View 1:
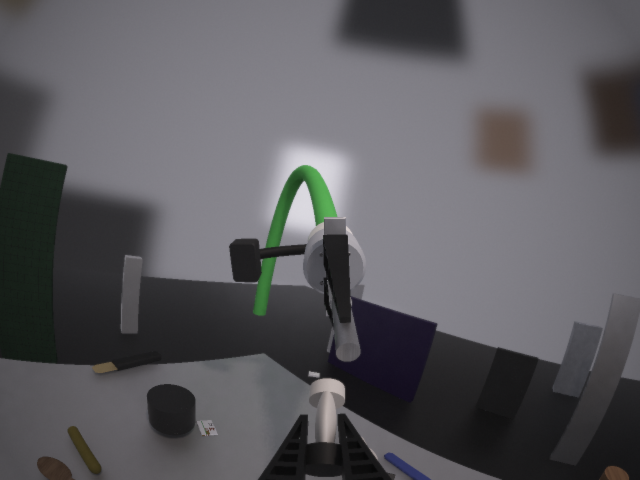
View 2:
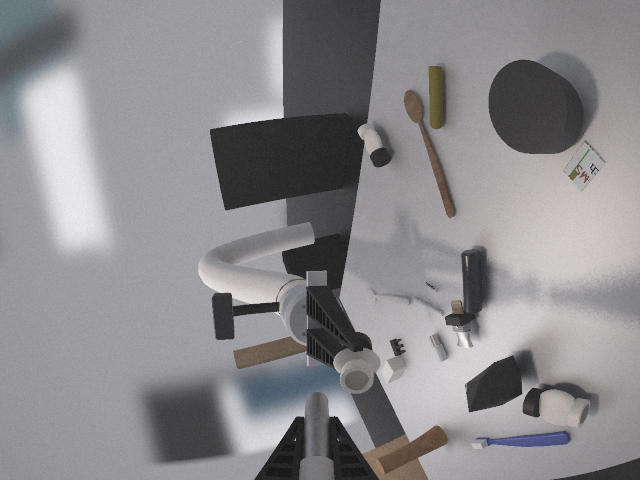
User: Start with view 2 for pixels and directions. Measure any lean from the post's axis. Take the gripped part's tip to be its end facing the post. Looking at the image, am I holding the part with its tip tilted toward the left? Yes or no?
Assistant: Yes
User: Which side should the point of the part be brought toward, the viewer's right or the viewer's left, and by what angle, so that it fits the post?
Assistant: The viewer's right, 8°
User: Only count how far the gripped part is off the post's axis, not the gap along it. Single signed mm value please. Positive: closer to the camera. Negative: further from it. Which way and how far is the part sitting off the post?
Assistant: 9.7
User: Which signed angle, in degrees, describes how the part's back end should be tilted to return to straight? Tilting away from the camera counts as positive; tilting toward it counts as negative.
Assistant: +2°
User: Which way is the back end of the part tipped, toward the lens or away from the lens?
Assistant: Toward the lens
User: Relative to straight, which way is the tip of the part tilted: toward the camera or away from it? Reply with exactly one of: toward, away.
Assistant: away
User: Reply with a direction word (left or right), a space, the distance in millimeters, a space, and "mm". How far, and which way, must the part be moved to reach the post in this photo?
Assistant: left 28.9 mm
